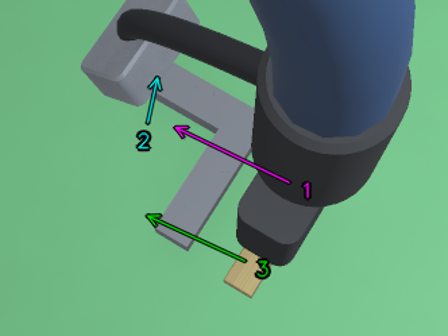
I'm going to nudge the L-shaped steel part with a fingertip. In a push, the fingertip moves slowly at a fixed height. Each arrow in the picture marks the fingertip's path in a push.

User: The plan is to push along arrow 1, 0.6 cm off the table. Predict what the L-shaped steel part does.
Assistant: It slides along with almost no turn.
